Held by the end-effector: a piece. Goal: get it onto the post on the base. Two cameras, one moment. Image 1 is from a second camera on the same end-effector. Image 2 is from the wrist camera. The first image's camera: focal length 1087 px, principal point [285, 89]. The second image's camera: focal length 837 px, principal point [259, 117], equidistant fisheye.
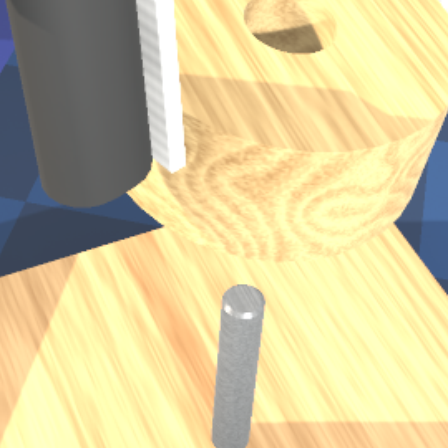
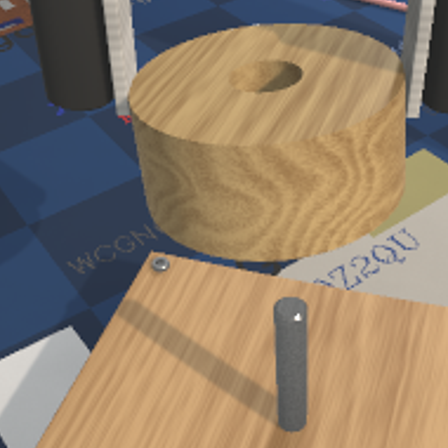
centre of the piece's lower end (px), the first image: [261, 132]
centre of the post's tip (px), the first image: [243, 298]
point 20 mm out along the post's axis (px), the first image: [251, 217]
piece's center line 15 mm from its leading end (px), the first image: [281, 58]
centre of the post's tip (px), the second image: [290, 306]
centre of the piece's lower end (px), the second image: [275, 182]
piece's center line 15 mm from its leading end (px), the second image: [268, 110]
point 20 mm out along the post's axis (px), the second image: [289, 237]
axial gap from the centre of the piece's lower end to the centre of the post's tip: 35.2 mm
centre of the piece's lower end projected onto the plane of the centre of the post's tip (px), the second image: [279, 313]
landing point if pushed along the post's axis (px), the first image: [246, 285]
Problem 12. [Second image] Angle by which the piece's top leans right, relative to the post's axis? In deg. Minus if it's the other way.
-3
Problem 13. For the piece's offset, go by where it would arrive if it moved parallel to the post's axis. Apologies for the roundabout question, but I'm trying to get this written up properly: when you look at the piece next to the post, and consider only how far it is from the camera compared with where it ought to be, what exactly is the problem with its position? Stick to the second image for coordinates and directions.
It's too close to the camera
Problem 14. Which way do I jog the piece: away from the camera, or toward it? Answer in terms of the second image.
away
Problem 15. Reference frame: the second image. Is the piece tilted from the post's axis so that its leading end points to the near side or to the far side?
near side
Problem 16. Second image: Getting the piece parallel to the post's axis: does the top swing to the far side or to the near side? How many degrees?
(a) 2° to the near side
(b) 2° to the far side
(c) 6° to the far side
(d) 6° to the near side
d
